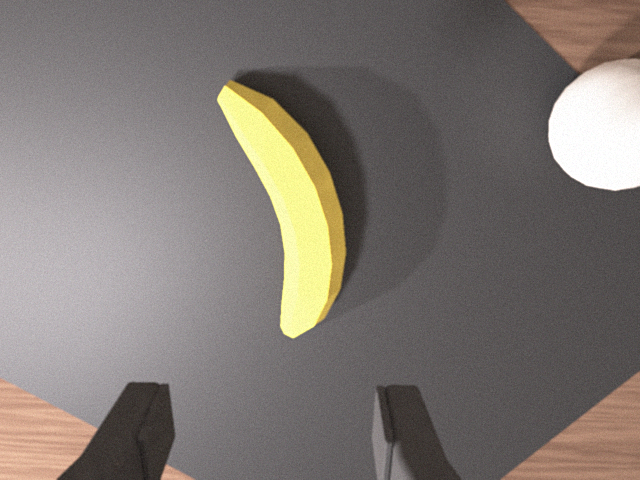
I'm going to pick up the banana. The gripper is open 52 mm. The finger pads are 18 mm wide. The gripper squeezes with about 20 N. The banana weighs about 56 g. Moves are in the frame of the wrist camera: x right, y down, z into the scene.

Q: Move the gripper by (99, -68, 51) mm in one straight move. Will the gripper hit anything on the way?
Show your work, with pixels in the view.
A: Path of the gripper's tip: (273, 410) to (561, 173)
Height above the table: 133 mm to 60 mm
Nothing is in the way.
Answer: No

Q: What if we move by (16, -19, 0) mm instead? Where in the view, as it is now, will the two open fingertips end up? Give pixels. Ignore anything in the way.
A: (233, 336) and (434, 339)

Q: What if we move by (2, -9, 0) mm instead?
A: (180, 376) and (380, 378)

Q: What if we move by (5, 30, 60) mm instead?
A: (233, 434) and (370, 435)

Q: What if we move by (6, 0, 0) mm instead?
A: (194, 409) and (395, 411)
